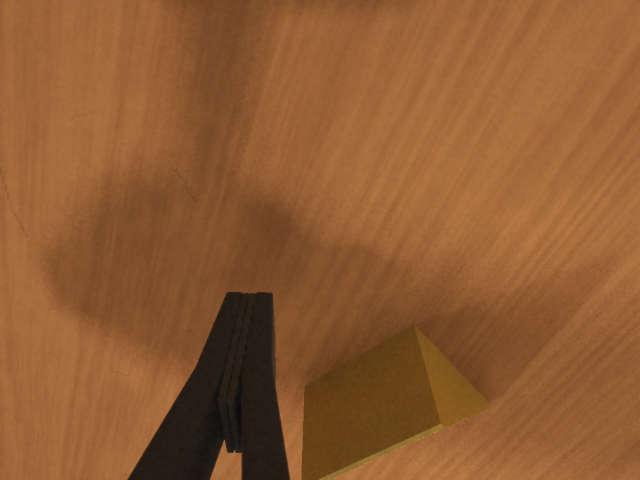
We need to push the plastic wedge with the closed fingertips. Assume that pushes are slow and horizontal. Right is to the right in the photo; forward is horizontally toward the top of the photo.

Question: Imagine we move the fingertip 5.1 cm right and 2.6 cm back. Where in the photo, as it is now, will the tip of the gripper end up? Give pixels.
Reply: [438, 385]

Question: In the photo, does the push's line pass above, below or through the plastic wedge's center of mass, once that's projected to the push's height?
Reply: Above it

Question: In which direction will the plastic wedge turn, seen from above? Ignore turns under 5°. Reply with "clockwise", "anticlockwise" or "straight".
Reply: clockwise

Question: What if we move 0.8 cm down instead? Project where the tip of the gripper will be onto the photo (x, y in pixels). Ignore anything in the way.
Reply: [255, 296]
